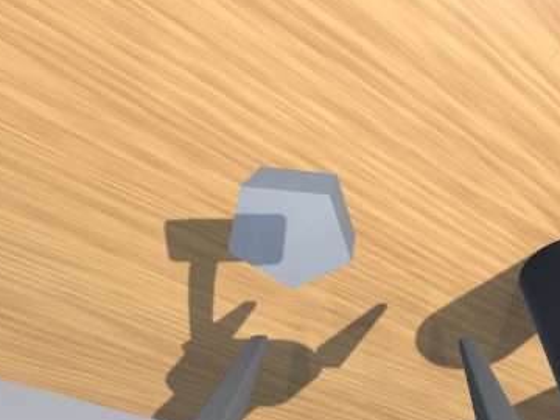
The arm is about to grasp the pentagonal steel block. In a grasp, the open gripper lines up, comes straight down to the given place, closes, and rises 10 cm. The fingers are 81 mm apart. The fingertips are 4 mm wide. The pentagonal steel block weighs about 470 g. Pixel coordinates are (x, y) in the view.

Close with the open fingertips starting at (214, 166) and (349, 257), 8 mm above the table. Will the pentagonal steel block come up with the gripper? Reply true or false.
true
